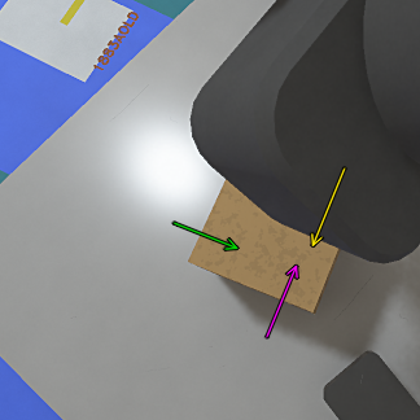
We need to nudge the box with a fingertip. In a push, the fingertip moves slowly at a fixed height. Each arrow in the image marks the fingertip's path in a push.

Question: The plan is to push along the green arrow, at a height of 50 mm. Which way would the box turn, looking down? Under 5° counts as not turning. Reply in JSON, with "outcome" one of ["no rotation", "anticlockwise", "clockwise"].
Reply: {"outcome": "anticlockwise"}
